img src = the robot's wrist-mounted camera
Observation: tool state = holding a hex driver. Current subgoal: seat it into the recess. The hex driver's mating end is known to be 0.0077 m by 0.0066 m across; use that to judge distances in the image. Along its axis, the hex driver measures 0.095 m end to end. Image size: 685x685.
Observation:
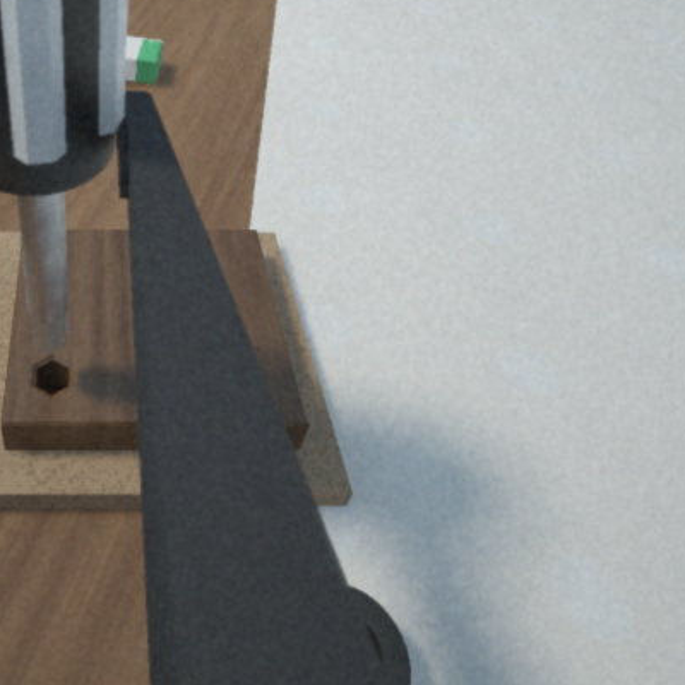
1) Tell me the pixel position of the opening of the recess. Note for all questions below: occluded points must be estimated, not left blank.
[52, 374]
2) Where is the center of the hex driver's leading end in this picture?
[50, 337]
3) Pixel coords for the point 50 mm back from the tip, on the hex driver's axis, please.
[37, 139]
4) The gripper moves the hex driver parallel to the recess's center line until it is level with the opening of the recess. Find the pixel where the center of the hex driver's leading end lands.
[52, 374]
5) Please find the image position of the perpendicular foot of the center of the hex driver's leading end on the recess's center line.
[50, 337]
